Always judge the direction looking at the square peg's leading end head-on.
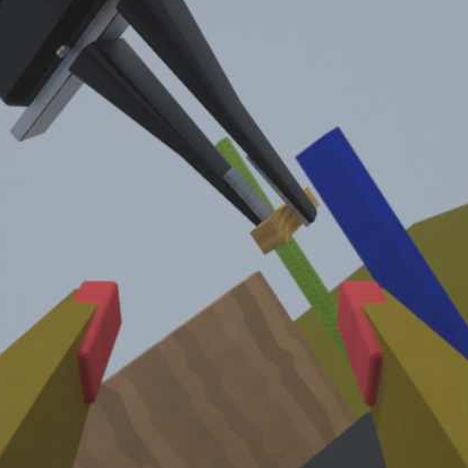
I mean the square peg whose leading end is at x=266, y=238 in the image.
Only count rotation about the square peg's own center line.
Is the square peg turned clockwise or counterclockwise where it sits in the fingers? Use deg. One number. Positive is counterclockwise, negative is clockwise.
-5
